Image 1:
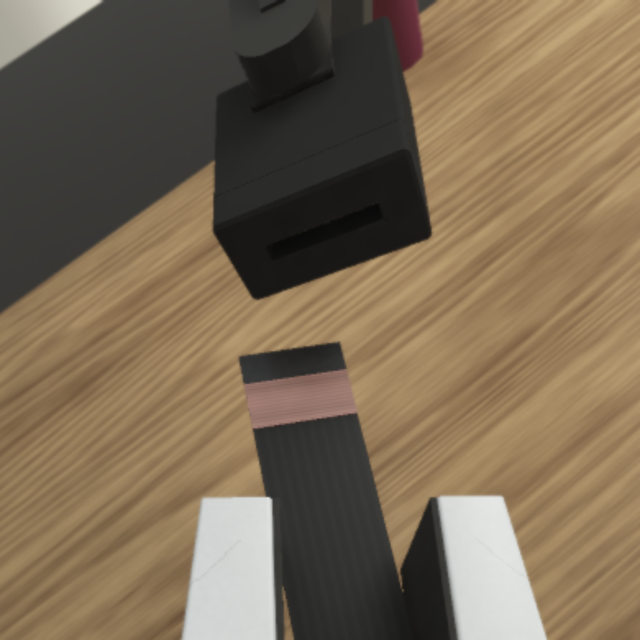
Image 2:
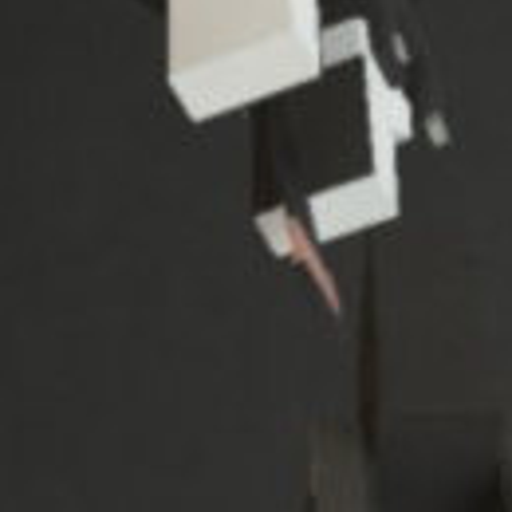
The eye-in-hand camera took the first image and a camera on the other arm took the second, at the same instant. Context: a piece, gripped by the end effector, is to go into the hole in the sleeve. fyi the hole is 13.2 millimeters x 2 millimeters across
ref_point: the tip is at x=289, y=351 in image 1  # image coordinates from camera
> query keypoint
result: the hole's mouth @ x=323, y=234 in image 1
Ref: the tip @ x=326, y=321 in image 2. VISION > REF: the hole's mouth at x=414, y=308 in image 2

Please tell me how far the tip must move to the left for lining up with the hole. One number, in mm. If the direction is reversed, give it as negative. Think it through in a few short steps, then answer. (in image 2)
Tip at x=326, y=321, hole at x=414, y=308
Gap along the axis ≈ 6.2 mm
Pushed straight in, it lands at x=327, y=363
Its miss has a component of 90.5 px to the left
Scale that way ≈ 9.77 px/mm
Offset = 90.5 / 9.77 = 9.3 mm
Answer: -9.3

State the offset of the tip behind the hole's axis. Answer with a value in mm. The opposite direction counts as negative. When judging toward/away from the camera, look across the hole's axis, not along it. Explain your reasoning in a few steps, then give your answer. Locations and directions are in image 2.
Image 2: tip at x=326, y=321, hole at x=414, y=308
Image 1: tip at x=289, y=351, hole at x=323, y=234
Let g be the gap along the axis, d the offset away from image 2's camera, and s the offset to the right in image 2
s ≈ -9.3 mm
In image 2 it looks -0.5 mm out along the axis: 0.69 g - 0.72 d - 0.03 s = -0.5
In image 1 it looks -5.0 mm across the axis (right is positive): -0.98 d - 0.2 s = -5.0
Solving: g = 6.2 mm, d = 7.0 mm
Answer: +7.0

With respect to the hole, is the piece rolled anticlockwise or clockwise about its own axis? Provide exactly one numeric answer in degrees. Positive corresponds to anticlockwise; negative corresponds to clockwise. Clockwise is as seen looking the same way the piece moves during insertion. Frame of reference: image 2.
-23

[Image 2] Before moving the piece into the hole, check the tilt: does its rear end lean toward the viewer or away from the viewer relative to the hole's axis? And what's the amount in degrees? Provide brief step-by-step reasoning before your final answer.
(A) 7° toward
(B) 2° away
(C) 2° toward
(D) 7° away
Tip at x=326, y=321
30 mm back along its center line: x=278, y=129
If it were straight, that would be at x=319, y=147
The difference has a component of 23.1 px toward the viewer
At about 6.56 px/mm, that's 23.1 / 6.56 = 3.5 mm
Its rear end leans asin(3.5 / 30) = 7° that way, so its tip points away from the viewer
Answer: A

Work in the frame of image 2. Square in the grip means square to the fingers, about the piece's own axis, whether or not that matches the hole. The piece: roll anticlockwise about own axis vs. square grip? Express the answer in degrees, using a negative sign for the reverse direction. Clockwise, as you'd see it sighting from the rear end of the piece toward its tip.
+2

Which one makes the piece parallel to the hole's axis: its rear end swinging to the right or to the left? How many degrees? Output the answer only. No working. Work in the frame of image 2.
9° right
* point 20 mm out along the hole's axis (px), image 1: x=333, y=375
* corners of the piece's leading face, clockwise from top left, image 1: x=238, y=356, x=339, y=341, x=339, y=347, x=239, y=362
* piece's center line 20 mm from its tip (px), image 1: x=322, y=500
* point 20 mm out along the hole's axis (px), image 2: x=402, y=182
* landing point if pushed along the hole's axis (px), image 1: x=288, y=313

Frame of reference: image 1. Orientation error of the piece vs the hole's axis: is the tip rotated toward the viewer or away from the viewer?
toward

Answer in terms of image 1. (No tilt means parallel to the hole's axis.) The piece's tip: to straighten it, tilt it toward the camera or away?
Away, by 7°.
